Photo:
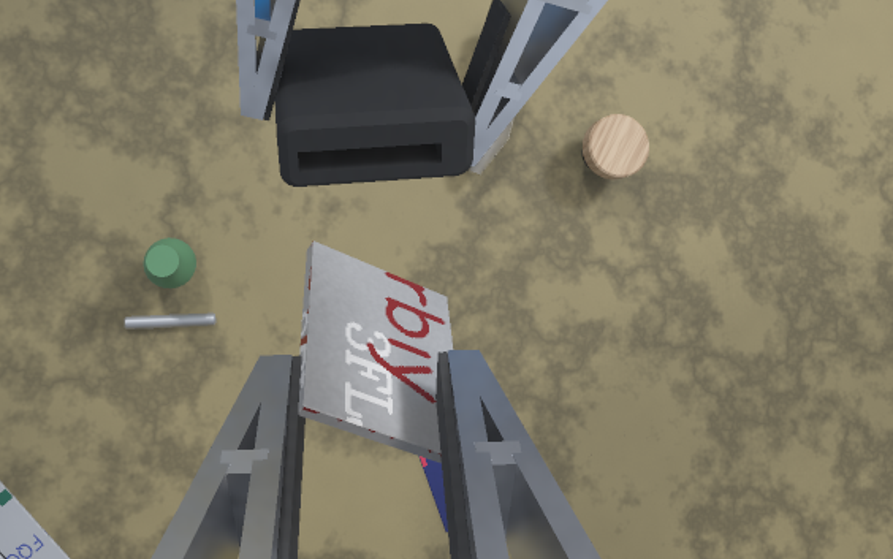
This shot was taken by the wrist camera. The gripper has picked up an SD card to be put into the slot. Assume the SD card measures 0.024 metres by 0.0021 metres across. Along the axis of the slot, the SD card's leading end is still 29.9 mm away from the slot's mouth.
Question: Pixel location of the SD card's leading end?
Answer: (378, 273)

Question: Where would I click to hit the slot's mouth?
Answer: (370, 157)

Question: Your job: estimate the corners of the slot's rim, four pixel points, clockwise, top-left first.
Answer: (297, 152), (442, 143), (441, 163), (299, 172)

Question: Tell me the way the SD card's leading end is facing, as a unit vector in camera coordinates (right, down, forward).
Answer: [-0.05, -0.61, 0.79]

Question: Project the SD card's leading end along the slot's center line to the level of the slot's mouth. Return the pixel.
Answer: (359, 169)

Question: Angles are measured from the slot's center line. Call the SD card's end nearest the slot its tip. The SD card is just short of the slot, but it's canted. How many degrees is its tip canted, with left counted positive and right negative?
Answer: -6°

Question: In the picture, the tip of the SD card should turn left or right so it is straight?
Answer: left

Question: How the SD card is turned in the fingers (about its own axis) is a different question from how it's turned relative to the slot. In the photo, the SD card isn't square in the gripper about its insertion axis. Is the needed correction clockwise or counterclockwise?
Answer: Counterclockwise

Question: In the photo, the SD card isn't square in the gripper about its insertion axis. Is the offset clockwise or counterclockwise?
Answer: Clockwise

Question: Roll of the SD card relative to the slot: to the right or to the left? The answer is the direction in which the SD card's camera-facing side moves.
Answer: Right

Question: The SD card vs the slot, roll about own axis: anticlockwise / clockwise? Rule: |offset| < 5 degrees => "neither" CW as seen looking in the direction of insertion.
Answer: Clockwise

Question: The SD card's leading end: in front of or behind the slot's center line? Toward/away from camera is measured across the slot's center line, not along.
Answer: Behind

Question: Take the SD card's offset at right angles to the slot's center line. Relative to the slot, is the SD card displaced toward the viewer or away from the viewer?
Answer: Away from the viewer
